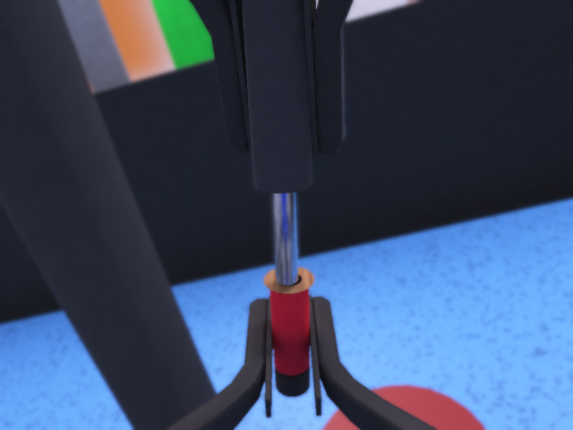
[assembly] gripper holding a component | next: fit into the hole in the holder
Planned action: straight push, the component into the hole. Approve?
No. Swing the component's back end 3.2° towards the camera, pivoting on its tip. Move the component 1.3 mm away from the camera. Then slide it straight in.
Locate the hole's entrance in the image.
(289, 279)
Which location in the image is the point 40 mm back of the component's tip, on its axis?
(277, 38)
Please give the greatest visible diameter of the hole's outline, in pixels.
25 px
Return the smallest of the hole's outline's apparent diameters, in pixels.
14 px
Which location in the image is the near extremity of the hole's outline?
(289, 286)
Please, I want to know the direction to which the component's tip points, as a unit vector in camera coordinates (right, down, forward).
[0.04, 0.93, 0.36]
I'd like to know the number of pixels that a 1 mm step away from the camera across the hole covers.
3.0
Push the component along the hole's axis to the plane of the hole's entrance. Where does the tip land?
(287, 283)
